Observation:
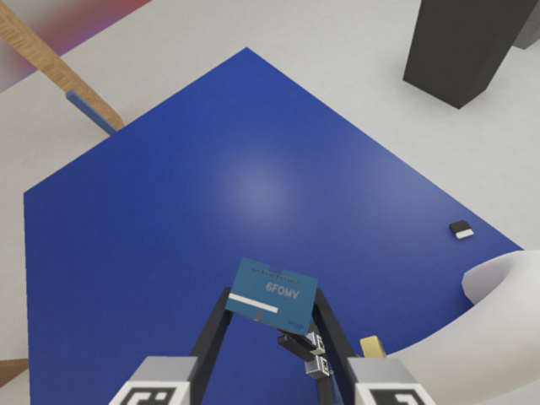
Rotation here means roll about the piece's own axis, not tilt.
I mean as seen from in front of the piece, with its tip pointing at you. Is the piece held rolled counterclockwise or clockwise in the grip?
Counterclockwise

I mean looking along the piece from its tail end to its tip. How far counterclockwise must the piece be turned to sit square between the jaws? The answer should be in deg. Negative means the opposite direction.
16

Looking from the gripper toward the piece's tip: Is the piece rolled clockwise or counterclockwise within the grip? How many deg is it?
16 degrees clockwise

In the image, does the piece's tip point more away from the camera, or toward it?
Away
